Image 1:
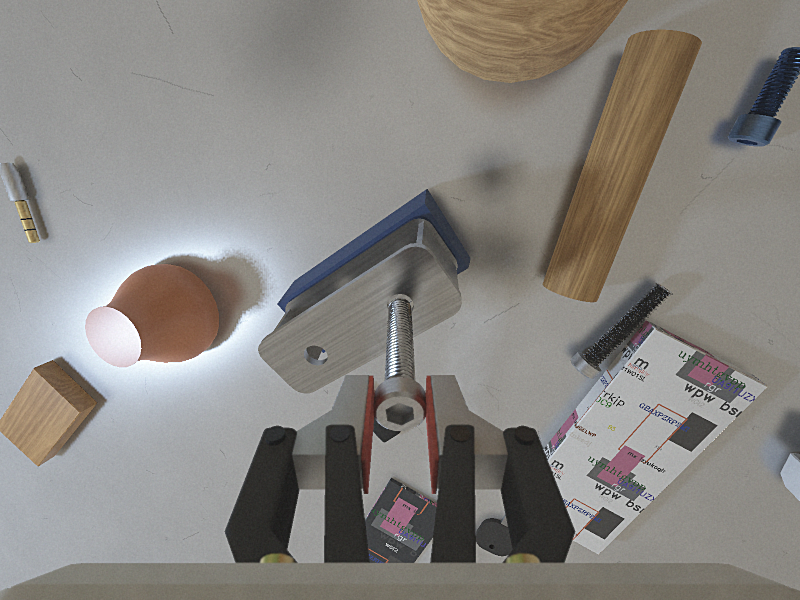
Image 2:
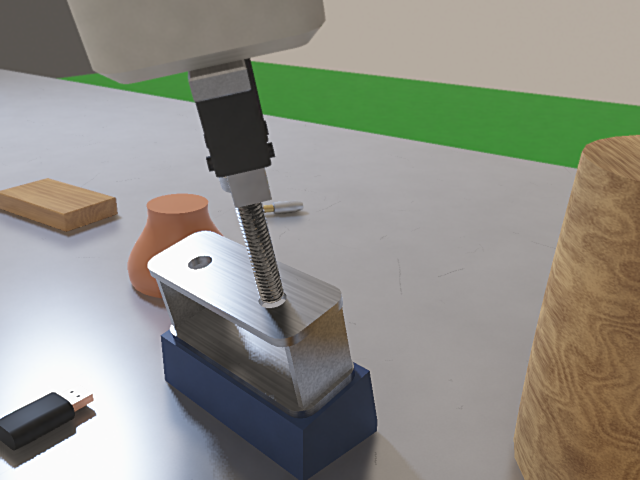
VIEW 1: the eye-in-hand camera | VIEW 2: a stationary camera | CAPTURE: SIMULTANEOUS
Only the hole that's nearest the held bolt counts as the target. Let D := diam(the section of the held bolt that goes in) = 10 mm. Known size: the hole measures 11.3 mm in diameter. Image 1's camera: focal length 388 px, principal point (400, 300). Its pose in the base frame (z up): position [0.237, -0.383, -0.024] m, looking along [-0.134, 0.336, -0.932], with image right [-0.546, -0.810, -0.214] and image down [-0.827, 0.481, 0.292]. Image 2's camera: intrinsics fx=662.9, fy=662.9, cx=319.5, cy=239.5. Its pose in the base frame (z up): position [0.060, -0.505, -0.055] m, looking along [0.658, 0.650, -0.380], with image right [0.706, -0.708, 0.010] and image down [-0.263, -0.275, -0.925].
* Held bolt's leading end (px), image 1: (399, 307)
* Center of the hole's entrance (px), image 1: (400, 305)
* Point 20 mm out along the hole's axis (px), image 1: (396, 331)
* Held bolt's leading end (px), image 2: (272, 295)
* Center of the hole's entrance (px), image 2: (272, 299)
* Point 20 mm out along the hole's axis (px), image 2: (262, 257)
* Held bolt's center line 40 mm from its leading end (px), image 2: (250, 212)
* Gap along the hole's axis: 1.6 mm
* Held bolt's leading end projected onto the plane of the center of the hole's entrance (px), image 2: (272, 298)
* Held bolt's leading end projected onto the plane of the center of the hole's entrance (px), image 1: (400, 305)
